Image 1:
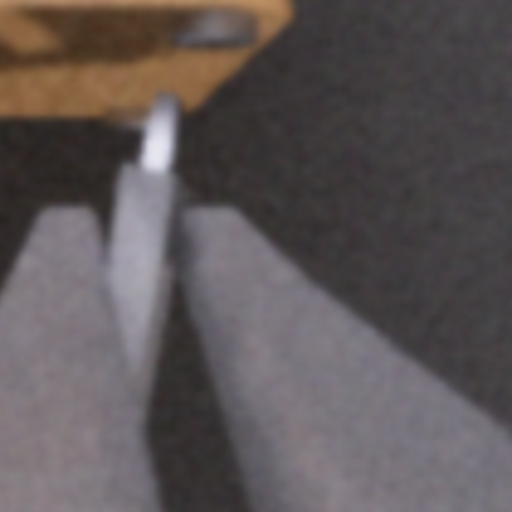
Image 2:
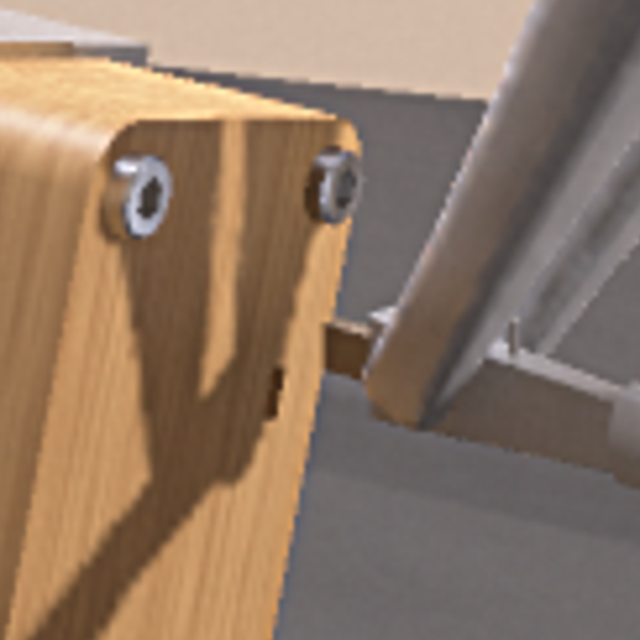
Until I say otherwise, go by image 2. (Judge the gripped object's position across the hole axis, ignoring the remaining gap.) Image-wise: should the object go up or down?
Down
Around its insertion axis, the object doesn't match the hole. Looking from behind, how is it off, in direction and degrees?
Counter-clockwise by 13.8°
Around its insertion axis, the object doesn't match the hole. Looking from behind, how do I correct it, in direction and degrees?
Clockwise by 13.8°
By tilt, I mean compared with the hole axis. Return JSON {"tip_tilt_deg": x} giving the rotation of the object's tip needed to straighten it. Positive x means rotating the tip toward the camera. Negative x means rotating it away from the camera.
{"tip_tilt_deg": 12.7}
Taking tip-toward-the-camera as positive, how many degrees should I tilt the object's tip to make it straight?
12.7 degrees
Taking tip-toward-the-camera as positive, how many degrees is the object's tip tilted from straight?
-12.7 degrees
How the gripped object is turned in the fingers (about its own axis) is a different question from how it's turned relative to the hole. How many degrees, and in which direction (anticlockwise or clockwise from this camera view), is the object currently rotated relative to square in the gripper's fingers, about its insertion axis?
13.7°, anticlockwise
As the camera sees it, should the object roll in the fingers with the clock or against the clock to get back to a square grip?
with the clock
